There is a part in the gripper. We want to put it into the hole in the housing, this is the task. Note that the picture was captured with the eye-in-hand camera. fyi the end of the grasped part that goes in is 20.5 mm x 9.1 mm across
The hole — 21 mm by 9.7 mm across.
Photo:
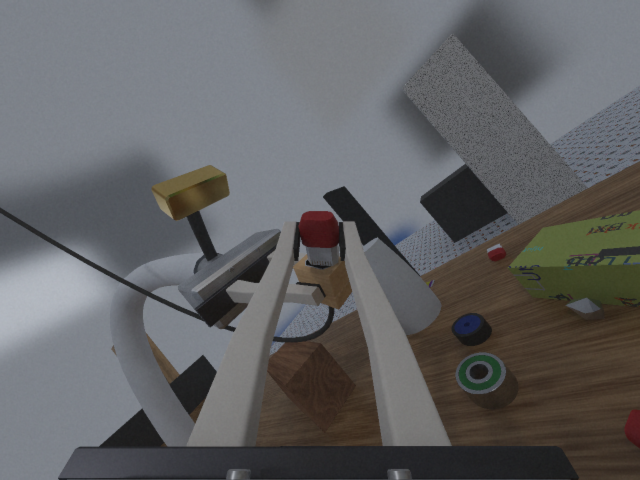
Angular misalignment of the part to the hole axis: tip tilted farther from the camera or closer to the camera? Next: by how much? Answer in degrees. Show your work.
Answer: If it were straight, the part would be seen about 56° from end-on
It's seen about 48° from end-on
Its back end leans 56 - 48 = 8° closer to the camera, so its tip points farther from the camera
So: farther, 8°
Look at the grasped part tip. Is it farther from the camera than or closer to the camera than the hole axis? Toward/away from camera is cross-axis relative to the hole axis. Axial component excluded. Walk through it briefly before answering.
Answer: Tip at [323, 260], hole at [318, 262]
Gap along the axis ≈ 2.4 mm
Pushed straight in, it lands at [324, 263]
Its miss has a component of 2.9 px closer to the camera
Scale that way ≈ 0.83 px/mm
Offset = 2.9 / 0.83 = 3.5 mm
So: closer
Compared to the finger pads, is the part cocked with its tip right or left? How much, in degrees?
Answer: right, 6°
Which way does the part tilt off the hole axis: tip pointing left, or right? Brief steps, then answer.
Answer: Tip at [323, 260]
30 mm back along its center line: [318, 222]
If it were straight, that would be at [310, 221]
The difference has a component of 6.7 px right
At about 1.69 px/mm, that's 6.7 / 1.69 = 4.0 mm
Its back end leans asin(4.0 / 30) = 8° that way, so its tip points left
So: left
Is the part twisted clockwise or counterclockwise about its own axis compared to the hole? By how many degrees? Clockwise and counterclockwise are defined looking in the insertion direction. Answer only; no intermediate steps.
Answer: counterclockwise, 23°
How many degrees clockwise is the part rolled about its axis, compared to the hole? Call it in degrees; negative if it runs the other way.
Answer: -23
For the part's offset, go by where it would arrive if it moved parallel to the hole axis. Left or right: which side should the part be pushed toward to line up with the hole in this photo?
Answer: left
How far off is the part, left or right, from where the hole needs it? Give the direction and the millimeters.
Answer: 3.6 mm right
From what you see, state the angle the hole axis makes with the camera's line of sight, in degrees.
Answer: 56°
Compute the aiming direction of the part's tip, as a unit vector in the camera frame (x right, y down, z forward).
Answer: [0.11, 0.80, 0.60]
